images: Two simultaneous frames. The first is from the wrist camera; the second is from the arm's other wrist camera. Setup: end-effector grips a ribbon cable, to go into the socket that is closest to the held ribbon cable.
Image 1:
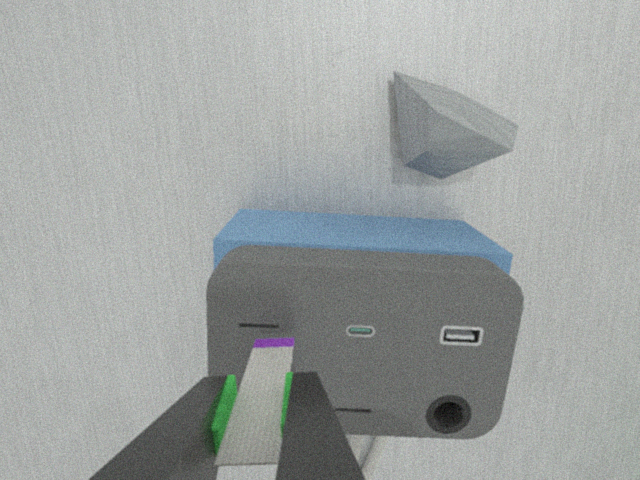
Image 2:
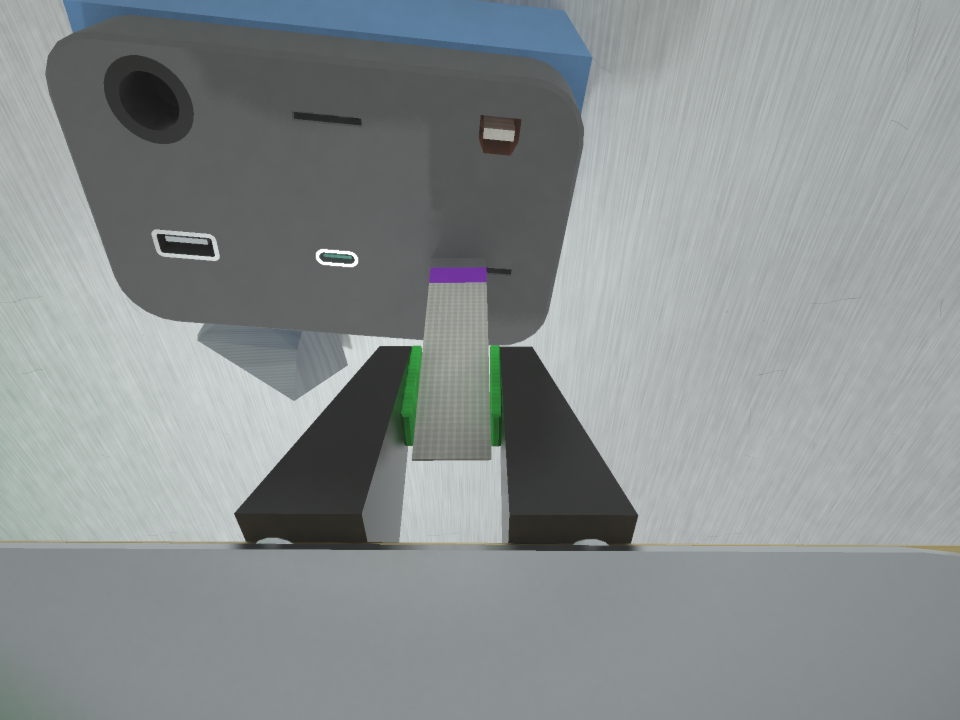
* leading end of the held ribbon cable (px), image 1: (276, 334)
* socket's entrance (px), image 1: (258, 326)
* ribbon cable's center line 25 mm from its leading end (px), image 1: (267, 373)
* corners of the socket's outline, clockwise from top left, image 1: (238, 323), (278, 325), (278, 329), (238, 327)
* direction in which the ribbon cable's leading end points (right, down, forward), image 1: [0.01, -0.23, 0.97]
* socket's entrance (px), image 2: (483, 270)
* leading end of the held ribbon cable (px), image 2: (458, 259)
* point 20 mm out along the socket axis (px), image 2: (483, 319)
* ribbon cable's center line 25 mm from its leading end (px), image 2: (456, 325)
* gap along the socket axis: 0.2 mm
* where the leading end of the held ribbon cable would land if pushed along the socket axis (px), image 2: (458, 259)
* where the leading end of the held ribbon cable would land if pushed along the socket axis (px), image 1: (276, 333)
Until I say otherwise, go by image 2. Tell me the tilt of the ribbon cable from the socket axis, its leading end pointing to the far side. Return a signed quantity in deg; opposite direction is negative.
-2
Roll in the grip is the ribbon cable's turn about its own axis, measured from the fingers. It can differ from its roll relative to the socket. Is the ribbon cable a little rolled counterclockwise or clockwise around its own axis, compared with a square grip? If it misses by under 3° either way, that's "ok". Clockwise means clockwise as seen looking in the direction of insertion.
ok
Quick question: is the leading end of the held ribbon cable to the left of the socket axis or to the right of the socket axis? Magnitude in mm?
6.0 mm left
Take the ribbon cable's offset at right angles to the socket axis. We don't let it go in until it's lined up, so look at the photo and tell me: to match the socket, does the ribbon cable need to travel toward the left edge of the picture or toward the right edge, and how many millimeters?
Toward the right edge, 6.0 mm
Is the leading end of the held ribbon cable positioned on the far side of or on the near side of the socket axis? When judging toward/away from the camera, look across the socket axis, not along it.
near side
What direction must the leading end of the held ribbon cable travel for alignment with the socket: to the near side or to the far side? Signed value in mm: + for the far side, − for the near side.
+3.0
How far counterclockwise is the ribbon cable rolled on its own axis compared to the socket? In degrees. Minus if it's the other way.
+6
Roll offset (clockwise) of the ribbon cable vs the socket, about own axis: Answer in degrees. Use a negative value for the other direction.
-6
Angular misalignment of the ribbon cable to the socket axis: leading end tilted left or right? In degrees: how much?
1° left
